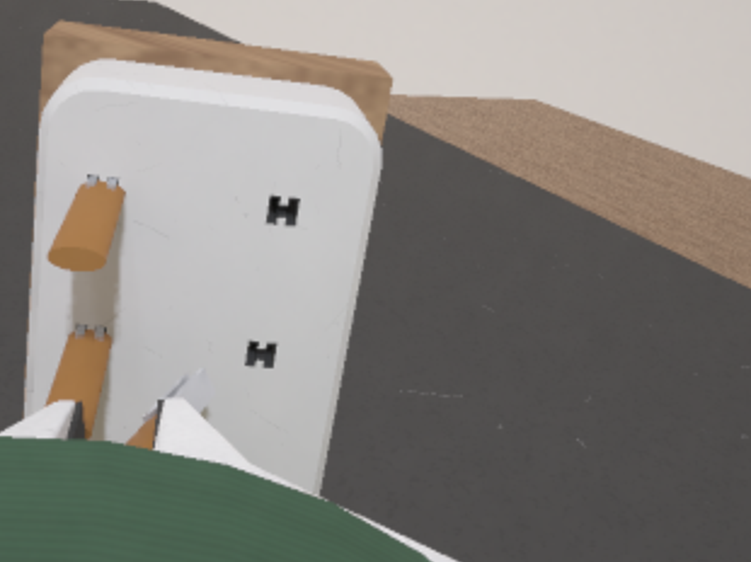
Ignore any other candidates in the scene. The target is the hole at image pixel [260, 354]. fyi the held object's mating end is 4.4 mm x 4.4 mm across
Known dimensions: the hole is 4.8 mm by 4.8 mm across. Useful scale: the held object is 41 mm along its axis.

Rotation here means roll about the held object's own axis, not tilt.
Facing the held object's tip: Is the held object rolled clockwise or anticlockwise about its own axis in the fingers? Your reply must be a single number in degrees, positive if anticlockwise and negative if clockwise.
-25
